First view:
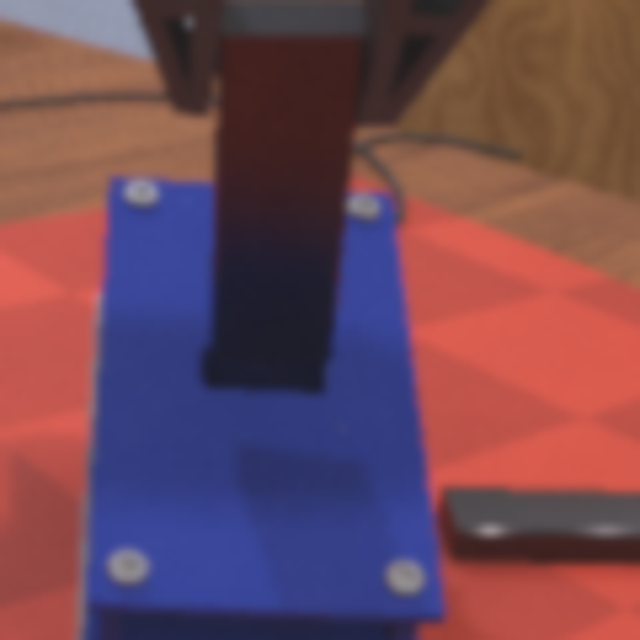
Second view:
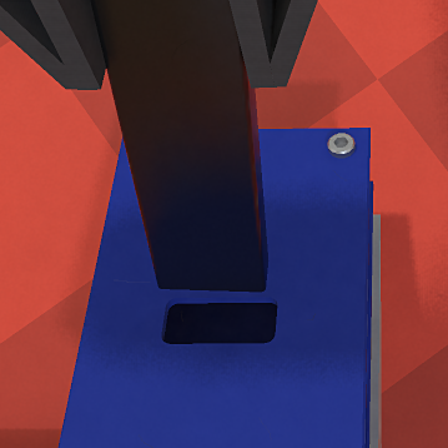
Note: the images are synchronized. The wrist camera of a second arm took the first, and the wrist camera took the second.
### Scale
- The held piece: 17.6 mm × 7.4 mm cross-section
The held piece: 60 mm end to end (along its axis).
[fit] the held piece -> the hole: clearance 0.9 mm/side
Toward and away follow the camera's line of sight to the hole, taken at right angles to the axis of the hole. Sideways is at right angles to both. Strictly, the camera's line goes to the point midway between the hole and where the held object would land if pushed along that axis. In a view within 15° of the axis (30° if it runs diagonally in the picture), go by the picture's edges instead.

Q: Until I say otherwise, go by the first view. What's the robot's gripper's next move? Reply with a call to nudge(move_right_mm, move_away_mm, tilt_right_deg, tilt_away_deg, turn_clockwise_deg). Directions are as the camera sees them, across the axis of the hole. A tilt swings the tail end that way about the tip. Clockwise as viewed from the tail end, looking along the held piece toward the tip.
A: nudge(-0.3, 3.5, 4, 4, 0)
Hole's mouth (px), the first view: (264, 368)
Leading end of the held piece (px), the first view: (270, 343)
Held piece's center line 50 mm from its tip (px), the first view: (287, 80)
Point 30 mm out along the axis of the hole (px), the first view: (287, 223)
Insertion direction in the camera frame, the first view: [-0.09, 0.74, 0.67]
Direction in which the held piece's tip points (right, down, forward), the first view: [-0.02, 0.71, 0.71]
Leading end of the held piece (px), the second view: (213, 272)
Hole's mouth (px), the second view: (220, 320)
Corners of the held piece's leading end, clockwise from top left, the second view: (163, 252), (269, 256), (265, 292), (156, 288)
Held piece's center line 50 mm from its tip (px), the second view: (176, 30)
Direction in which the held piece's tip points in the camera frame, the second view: [-0.05, 0.60, 0.80]
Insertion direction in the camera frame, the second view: [0.02, 0.56, 0.83]
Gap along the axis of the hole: 9.4 mm
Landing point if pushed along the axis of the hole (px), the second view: (223, 302)
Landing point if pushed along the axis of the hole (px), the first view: (263, 386)
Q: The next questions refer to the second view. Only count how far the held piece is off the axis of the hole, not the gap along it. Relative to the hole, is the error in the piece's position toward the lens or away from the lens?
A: Away from the lens
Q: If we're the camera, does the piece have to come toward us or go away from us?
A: toward us
